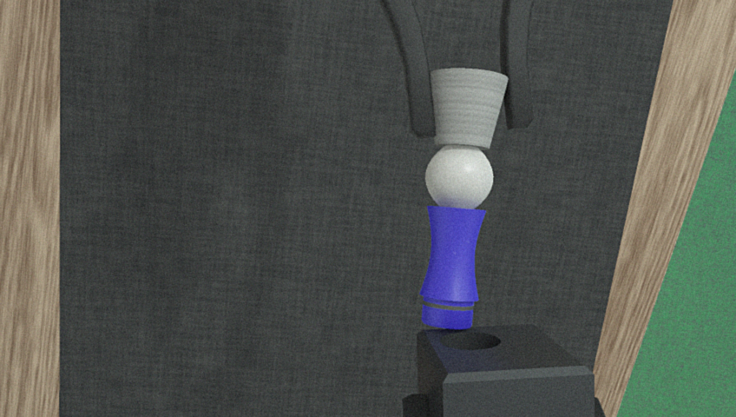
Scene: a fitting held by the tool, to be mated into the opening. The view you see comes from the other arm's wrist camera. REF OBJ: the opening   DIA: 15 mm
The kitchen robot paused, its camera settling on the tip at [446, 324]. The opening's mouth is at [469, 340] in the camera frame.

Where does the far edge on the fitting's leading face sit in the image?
[446, 320]
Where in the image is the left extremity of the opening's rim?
[439, 340]
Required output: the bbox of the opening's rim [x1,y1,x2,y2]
[439, 332, 500, 349]
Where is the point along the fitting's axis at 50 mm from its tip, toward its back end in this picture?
[462, 135]
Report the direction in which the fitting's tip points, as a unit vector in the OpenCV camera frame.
[-0.09, 1.00, 0.00]
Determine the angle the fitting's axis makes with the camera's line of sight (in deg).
81°
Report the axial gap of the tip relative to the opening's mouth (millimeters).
1 mm
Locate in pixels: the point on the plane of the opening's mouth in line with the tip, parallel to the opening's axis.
[446, 328]
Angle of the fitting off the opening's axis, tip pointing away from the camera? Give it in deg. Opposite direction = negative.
-6
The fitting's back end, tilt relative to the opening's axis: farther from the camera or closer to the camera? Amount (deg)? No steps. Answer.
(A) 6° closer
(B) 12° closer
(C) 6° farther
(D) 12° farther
C
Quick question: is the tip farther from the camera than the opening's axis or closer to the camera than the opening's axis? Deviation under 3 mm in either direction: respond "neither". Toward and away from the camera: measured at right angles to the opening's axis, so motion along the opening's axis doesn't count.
farther
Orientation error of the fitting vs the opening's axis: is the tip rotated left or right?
left
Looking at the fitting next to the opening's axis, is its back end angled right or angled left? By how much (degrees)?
right, 6°
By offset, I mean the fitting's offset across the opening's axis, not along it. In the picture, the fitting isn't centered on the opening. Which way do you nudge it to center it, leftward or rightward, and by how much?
Rightward, 6 mm
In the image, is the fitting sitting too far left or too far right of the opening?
Left
